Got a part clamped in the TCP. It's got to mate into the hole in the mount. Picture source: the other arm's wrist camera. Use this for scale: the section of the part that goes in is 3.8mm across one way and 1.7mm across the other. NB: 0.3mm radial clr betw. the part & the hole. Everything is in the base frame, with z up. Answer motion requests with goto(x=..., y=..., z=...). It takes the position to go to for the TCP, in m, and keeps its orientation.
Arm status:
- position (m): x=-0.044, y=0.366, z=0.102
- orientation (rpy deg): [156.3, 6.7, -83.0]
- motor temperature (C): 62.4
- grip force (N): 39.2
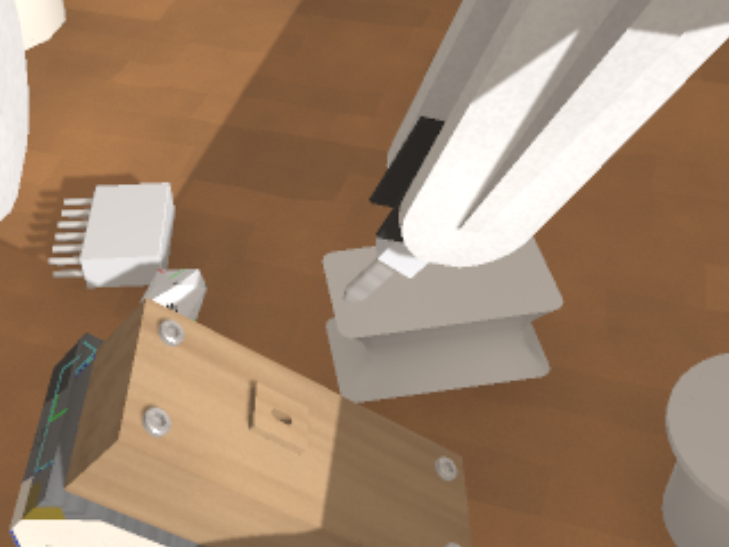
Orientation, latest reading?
[156.3, 6.7, -83.0]
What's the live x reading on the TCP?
-0.044
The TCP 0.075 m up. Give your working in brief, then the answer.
Now at x=-0.044, y=0.366, z=0.102
Move by x=0.000, y=0.000, z=0.075
x: -0.044 + 0.000 = -0.044
y: 0.366 + 0.000 = 0.366
z: 0.102 + 0.075 = 0.177
=> goto(x=-0.044, y=0.366, z=0.177)
